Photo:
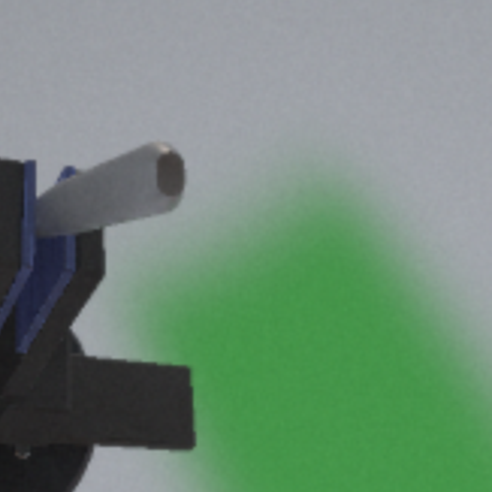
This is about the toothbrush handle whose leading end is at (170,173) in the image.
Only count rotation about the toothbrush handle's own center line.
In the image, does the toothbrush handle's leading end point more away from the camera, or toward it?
Toward
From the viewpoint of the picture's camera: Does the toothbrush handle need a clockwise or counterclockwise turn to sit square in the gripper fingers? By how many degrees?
Clockwise, 12°
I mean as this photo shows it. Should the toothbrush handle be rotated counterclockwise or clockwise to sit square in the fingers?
Clockwise
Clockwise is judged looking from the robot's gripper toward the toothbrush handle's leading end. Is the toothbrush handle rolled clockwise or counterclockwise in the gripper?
Clockwise
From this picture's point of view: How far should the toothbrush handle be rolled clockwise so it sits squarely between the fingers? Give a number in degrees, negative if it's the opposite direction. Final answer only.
12
